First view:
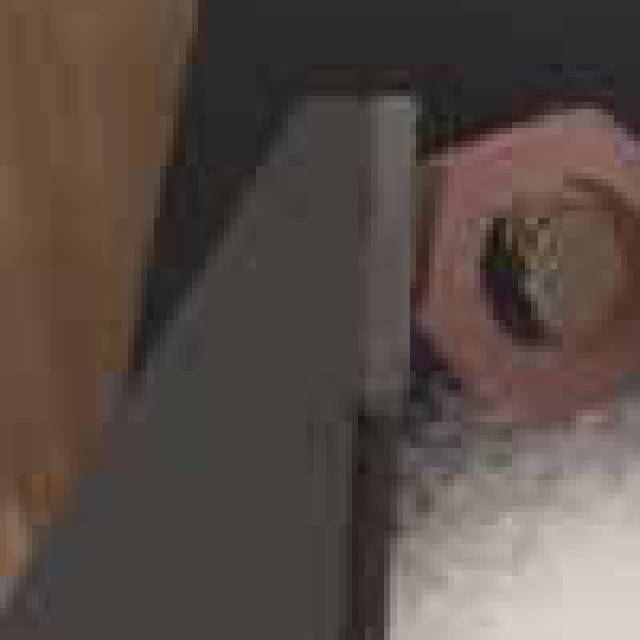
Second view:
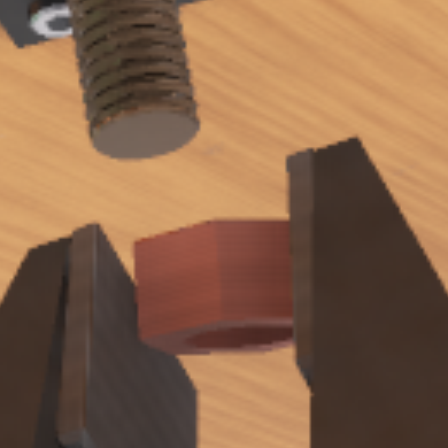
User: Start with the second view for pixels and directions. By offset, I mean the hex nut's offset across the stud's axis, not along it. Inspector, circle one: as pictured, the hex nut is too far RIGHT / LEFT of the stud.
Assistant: Right
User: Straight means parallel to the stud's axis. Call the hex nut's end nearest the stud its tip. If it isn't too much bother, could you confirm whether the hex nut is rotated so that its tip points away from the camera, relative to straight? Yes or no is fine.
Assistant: No
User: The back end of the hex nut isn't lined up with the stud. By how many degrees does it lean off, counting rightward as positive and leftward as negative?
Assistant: -6°
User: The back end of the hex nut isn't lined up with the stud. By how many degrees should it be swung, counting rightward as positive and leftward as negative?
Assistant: +6°
